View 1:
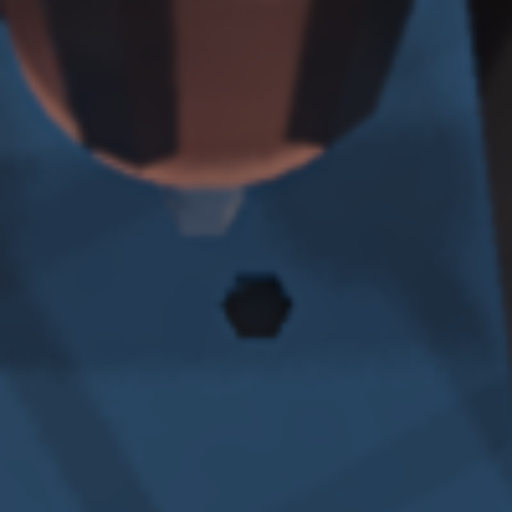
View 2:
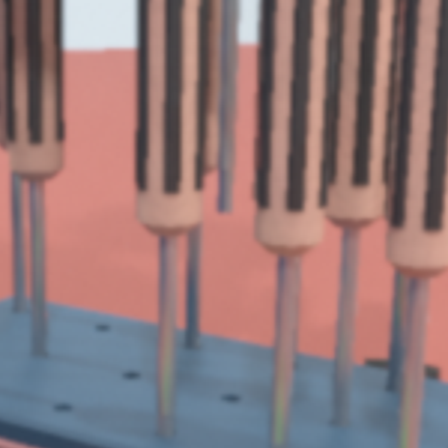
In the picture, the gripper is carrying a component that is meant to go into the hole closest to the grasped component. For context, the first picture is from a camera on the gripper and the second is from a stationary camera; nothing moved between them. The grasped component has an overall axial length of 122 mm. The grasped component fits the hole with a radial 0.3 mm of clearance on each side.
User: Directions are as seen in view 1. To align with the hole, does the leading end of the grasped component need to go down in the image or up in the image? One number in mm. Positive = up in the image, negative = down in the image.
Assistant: -1.1

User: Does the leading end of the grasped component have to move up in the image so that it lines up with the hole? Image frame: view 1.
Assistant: No

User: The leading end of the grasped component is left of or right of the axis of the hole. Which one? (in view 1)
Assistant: Left

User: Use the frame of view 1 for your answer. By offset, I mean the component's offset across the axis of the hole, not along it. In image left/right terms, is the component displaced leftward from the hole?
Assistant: Yes

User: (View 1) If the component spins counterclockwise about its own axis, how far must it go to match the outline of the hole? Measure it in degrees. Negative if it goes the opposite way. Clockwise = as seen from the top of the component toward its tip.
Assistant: 0.2

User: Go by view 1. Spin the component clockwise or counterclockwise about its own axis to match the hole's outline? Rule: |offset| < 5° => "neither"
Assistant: neither
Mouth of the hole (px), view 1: (256, 305)
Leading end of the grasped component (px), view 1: (202, 201)
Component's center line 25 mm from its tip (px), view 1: (203, 124)
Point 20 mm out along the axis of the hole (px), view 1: (262, 272)
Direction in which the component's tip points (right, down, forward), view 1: [0.01, 0.26, 0.97]
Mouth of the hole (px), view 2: (231, 398)
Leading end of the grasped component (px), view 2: (224, 212)
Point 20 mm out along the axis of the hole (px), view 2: (233, 317)
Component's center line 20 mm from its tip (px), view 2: (227, 124)
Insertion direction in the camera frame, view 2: [0.01, 0.94, 0.34]
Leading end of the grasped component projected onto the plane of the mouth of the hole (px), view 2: (219, 393)
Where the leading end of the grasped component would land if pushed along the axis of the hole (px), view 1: (201, 289)

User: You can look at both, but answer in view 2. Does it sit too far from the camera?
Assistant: Yes.

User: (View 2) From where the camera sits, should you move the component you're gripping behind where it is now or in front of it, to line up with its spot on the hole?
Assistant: In front
